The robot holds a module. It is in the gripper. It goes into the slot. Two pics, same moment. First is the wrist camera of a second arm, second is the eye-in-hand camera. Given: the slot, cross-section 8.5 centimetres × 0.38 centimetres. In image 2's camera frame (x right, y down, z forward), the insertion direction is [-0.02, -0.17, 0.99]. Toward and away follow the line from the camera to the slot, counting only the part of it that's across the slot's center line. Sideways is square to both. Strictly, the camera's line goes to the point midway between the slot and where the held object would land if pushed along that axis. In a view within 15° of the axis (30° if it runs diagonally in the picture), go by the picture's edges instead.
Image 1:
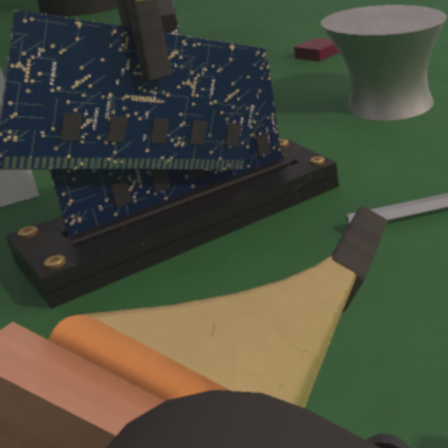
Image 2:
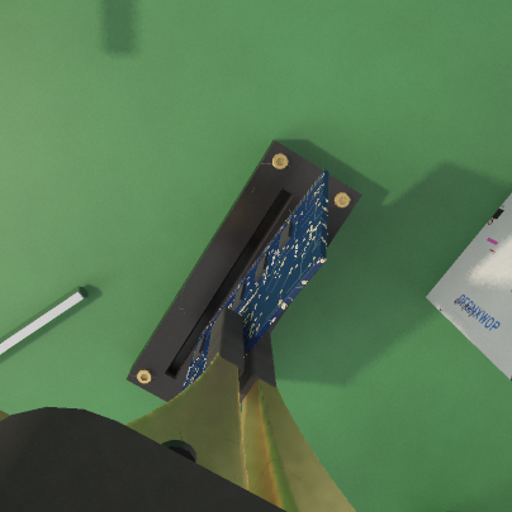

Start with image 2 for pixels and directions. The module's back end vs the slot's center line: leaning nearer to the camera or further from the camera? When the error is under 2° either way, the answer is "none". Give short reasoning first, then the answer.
Leading end at (257, 262)
20 mm back along its center line: (248, 298)
If it were straight, that would be at (259, 280)
The difference has a component of 19.8 px further from the camera
At about 3.14 px/mm, that's 19.8 / 3.14 = 6.3 mm
Its back end leans asin(6.3 / 20) = 18° that way, so its leading end points nearer to the camera
Final answer: Further

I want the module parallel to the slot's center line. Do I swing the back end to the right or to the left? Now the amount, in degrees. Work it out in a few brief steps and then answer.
Leading end at (257, 262)
20 mm back along its center line: (248, 298)
If it were straight, that would be at (259, 280)
The difference has a component of 10.3 px to the left
At about 3.29 px/mm, that's 10.3 / 3.29 = 3.1 mm
Its back end leans asin(3.1 / 20) = 9° that way, so its leading end points to the right
Final answer: Right, 9°

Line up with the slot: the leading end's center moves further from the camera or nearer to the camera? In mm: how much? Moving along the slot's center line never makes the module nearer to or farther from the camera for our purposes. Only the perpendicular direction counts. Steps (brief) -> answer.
Image 2: leading end at (257, 262), slot at (227, 286)
Image 1: leading end at (135, 169), slot at (196, 197)
Let g be the gap along the axis, d the offset away from image 2's camera, and s the offset to the right in image 2
s ≈ 10.5 mm
In image 2 it looks -9.0 mm out along the axis: 0.32 g + 0.94 d - 0.08 s = -9.0
In image 1 it looks 14.2 mm out along the axis: 0.9 g + 0.35 d + 0.26 s = 14.2
Solving: g = 18.6 mm, d = -15.0 mm
Final answer: Further, 15.0 mm

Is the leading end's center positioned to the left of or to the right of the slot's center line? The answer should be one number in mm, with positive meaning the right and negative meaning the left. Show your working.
Leading end at (257, 262), slot at (227, 286)
Gap along the axis ≈ 18.4 mm
Pushed straight in, it lands at (255, 248)
Its miss has a component of 27.8 px to the right
Scale that way ≈ 2.65 px/mm
Offset = 27.8 / 2.65 = 10.5 mm
Final answer: 10.5

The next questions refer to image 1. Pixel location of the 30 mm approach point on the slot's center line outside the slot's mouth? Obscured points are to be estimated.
(182, 124)

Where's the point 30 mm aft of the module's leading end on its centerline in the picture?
(148, 84)

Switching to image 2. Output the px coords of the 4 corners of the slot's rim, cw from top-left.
(283, 189), (292, 195), (175, 377), (166, 372)

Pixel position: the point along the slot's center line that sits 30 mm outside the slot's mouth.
(225, 316)

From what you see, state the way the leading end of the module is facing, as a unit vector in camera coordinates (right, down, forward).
[0.14, -0.47, 0.87]

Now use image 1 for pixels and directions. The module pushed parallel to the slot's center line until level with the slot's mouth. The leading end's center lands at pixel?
(146, 215)
